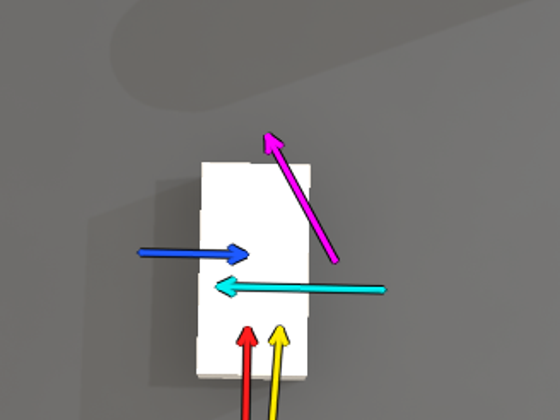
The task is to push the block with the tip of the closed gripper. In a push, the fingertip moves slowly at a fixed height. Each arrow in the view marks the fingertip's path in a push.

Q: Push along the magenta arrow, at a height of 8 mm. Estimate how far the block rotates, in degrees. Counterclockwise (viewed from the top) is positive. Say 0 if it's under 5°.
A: 16

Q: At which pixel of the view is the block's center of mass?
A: (253, 272)
